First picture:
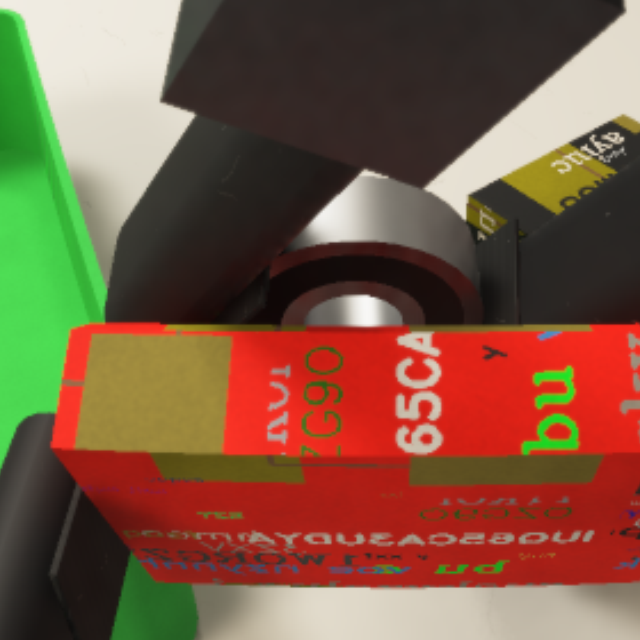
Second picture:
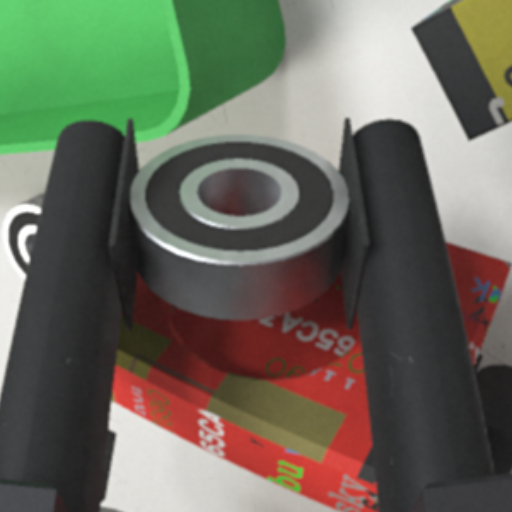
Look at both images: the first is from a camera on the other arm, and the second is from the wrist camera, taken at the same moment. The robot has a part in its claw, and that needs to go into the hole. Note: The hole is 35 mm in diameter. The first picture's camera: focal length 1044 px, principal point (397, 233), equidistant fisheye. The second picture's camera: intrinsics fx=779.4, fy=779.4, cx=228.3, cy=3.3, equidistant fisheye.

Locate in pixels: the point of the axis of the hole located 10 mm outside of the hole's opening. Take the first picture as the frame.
(389, 344)
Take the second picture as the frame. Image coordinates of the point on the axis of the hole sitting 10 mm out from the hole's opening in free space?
(270, 254)
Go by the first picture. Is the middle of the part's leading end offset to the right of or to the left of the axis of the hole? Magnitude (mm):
Left, 4.8 mm
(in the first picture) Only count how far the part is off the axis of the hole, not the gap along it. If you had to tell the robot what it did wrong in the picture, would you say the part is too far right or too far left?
I'd say it's too far left.
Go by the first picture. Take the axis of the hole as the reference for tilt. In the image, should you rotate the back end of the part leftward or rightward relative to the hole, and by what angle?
Rightward, 3°
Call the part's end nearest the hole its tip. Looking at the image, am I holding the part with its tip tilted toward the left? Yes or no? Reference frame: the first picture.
No
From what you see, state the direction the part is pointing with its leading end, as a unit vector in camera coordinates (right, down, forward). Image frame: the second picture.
[0.00, 0.93, 0.37]
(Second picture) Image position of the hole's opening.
(269, 292)
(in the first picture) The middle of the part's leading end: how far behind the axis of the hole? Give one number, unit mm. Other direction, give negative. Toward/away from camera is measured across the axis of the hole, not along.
-2.1
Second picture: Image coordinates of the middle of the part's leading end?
(238, 246)
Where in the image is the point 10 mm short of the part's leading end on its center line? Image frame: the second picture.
(239, 197)
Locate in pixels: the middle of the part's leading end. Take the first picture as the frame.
(353, 325)
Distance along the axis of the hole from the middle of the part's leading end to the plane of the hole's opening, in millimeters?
11.6 mm
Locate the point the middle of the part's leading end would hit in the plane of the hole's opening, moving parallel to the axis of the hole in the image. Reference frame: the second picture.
(238, 290)
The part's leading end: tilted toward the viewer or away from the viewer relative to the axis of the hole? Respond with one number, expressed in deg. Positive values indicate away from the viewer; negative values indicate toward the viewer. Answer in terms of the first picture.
-7
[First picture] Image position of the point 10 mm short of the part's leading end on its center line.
(351, 266)
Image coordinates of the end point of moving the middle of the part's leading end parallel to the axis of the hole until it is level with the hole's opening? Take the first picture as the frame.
(351, 405)
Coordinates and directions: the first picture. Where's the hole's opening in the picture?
(389, 413)
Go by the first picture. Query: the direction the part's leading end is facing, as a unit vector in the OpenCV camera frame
[0.06, 0.76, -0.65]
